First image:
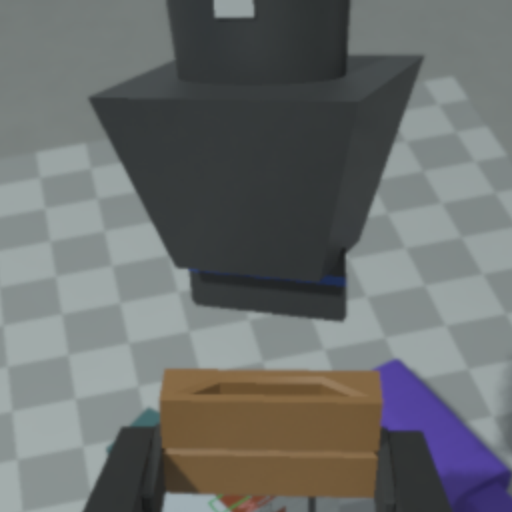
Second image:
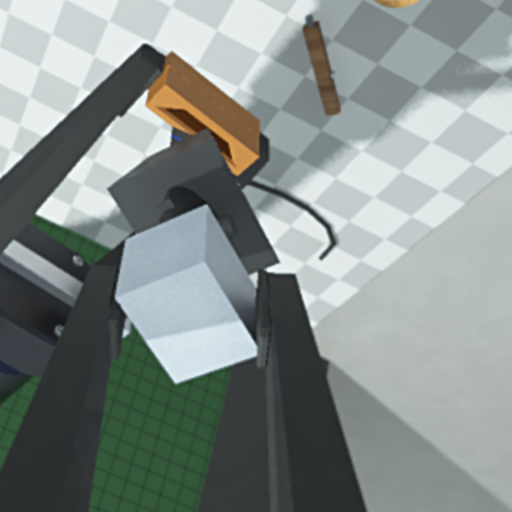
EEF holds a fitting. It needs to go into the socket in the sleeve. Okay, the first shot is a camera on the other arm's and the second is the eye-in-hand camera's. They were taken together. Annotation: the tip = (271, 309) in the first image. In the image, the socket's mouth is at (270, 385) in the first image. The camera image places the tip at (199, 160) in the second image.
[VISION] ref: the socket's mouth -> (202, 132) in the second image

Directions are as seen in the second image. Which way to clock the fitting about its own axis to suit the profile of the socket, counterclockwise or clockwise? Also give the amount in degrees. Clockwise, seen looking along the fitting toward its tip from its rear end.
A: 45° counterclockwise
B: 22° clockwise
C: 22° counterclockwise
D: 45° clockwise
C
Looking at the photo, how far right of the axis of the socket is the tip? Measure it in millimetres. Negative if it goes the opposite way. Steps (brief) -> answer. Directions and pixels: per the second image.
Tip at (199, 160), socket at (202, 132)
Gap along the axis ≈ 16.0 mm
Pushed straight in, it lands at (202, 131)
Its miss has a component of 0.1 px right
Scale that way ≈ 3.06 px/mm
Offset = 0.1 / 3.06 = 0.0 mm
Final answer: 0.0
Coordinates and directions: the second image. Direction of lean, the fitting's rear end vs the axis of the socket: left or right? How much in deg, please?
Right, 1°
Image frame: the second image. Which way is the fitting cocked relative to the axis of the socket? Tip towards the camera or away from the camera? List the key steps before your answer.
If it were straight, the fitting would be seen about 35° from end-on
It's seen about 28° from end-on
Its rear end leans 35 - 28 = 7° towards the camera, so its tip points away from the camera
Final answer: Away
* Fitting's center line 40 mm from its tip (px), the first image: (258, 66)
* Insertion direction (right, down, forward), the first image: [0.04, 0.77, 0.64]
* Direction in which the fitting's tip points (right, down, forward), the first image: [0.08, 0.84, 0.54]
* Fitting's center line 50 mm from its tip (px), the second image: (194, 249)
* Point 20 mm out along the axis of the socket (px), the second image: (198, 167)
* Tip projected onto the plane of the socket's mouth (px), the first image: (270, 385)
